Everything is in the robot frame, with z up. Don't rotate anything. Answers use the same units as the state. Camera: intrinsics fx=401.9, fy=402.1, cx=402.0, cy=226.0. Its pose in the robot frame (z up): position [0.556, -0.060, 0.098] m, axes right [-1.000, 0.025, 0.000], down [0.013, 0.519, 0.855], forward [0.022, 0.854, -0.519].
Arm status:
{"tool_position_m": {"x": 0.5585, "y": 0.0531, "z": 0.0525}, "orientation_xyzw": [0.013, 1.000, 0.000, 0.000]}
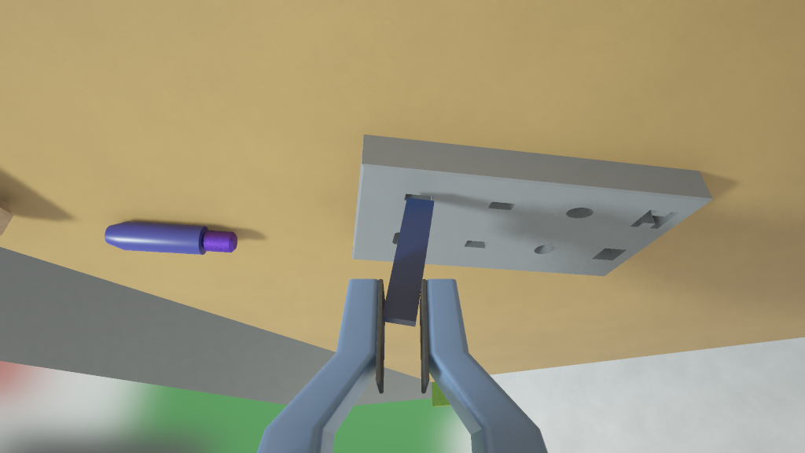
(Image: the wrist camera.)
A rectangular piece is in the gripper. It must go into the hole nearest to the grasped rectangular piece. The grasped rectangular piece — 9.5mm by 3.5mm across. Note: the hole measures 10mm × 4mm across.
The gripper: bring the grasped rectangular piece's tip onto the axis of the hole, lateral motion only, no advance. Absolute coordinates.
{"x": 0.5590, "y": 0.0570, "z": 0.0525}
